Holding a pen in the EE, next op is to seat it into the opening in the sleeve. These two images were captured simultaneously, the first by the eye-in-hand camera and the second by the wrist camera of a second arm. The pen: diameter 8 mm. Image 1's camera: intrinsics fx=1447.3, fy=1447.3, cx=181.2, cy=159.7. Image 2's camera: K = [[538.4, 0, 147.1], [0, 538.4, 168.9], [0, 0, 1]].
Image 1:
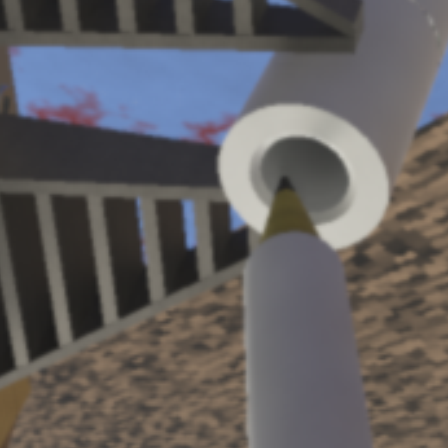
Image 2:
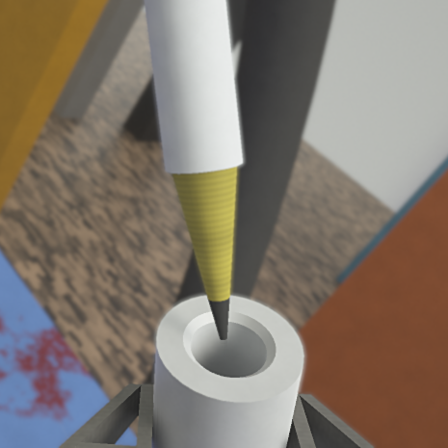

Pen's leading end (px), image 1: [284, 180]
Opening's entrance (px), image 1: [302, 179]
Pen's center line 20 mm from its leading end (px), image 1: [294, 285]
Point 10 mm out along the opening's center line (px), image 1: [272, 243]
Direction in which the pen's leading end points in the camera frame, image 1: [0.02, -0.40, 0.92]
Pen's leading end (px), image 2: [223, 338]
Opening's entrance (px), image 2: [229, 341]
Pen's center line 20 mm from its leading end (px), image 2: [202, 153]
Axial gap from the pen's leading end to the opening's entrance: 1.6 mm
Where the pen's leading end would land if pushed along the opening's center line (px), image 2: [222, 349]
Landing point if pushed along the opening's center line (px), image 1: [289, 170]
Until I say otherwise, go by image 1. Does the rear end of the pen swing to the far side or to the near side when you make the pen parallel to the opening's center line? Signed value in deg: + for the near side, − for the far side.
-16
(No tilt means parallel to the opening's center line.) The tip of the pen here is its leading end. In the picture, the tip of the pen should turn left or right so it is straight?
right
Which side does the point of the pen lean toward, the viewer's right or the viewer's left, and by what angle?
The viewer's left, 13°
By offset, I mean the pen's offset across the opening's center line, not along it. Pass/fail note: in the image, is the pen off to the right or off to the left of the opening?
Off to the left
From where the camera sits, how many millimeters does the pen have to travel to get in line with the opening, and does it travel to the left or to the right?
1.5 mm, to the right
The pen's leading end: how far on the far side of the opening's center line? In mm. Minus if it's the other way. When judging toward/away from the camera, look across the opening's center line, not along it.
-0.3
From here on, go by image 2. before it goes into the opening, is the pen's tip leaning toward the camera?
yes
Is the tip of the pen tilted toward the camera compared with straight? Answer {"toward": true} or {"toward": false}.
{"toward": true}
